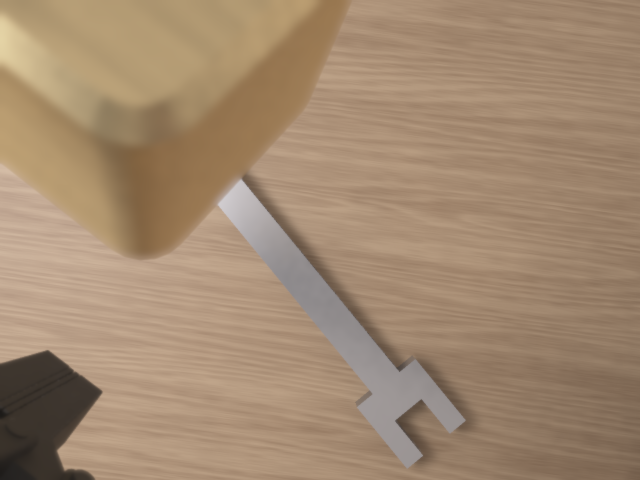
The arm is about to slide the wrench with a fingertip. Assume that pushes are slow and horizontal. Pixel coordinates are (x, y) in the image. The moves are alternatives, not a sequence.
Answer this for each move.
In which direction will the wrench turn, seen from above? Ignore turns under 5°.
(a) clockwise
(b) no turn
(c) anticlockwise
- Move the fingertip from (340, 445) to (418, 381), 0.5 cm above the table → c
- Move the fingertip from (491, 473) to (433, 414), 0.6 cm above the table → b
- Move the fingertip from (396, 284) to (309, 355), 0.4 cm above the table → a
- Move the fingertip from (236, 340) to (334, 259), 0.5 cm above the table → a
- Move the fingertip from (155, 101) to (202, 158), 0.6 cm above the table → b
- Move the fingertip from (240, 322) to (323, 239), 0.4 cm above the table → a
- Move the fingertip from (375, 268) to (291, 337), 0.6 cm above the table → a
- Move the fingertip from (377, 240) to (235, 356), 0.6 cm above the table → c
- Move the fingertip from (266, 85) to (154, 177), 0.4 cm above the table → c
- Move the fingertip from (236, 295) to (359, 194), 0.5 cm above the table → a
